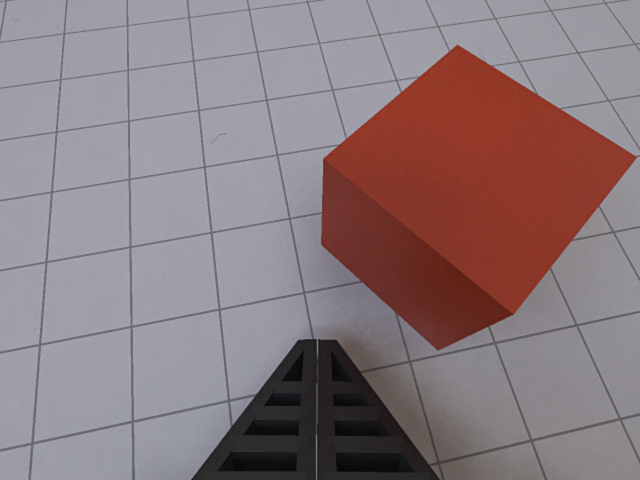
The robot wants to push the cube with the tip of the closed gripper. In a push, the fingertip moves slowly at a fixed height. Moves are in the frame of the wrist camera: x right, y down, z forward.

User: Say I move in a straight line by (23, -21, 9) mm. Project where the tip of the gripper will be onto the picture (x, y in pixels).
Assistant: (402, 265)

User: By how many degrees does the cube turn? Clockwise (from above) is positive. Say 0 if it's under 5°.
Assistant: 0
